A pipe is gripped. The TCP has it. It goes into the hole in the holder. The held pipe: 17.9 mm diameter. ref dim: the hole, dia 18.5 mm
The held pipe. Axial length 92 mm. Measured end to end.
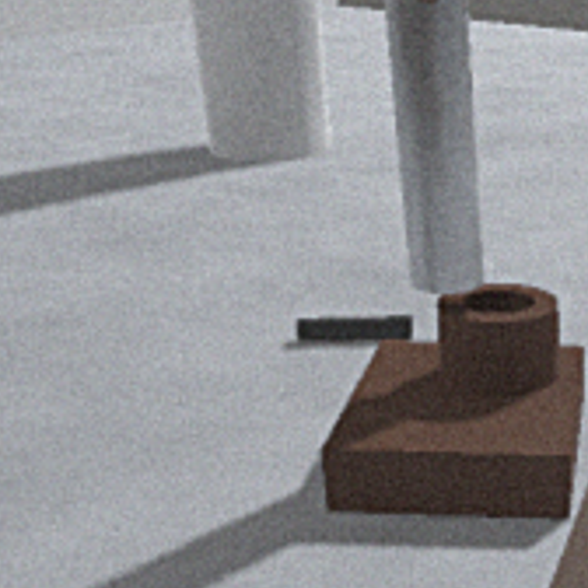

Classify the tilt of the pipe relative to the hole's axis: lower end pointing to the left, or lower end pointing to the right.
Right

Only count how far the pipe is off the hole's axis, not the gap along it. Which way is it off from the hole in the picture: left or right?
Left

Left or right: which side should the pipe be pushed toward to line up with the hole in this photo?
right

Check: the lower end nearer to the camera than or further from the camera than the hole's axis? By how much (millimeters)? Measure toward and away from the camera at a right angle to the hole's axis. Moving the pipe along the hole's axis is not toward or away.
Can't tell exactly from this view: somewhere between 12.0 mm nearer and 0.0 mm. I'd look again from closer, or from another side.

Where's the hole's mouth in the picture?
(498, 301)

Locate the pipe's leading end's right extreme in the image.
(484, 280)

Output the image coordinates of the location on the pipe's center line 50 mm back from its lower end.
(430, 64)

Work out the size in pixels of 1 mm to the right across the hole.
4.1

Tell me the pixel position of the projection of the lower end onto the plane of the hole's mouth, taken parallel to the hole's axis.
(448, 304)

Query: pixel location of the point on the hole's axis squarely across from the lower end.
(497, 279)
